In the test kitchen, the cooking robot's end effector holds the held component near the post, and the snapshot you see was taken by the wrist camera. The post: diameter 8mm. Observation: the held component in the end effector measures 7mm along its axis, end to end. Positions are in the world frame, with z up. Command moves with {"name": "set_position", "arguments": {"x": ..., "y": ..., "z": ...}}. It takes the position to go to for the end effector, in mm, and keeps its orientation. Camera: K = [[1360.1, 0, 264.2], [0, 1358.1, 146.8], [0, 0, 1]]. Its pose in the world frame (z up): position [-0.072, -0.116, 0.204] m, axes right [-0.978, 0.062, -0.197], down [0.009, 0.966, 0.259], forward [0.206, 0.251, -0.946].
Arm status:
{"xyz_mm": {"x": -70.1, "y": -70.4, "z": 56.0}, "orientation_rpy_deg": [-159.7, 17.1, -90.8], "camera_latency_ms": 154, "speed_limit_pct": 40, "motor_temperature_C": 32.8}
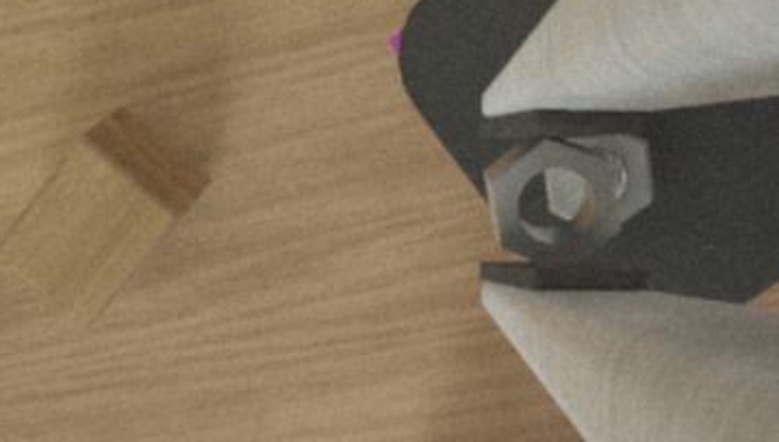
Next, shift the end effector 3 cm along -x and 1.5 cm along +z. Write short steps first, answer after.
Now at {"x": -70.1, "y": -70.4, "z": 56.0}
Move by {"x": -30.0, "y": 0.0, "z": 15.0}
x: -70.1 - 30.0 = -100.1
y: -70.4 + 0.0 = -70.4
z: 56.0 + 15.0 = 71.0
=> {"name": "set_position", "arguments": {"x": -100.1, "y": -70.4, "z": 71.0}}
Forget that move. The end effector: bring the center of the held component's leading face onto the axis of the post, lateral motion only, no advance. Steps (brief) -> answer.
Now at {"x": -70.1, "y": -70.4, "z": 56.0}
Move by {"x": -2.6, "y": 0.8, "z": 0.5}
x: -70.1 - 2.6 = -72.7
y: -70.4 + 0.8 = -69.6
z: 56.0 + 0.5 = 56.5
=> {"name": "set_position", "arguments": {"x": -72.7, "y": -69.6, "z": 56.5}}
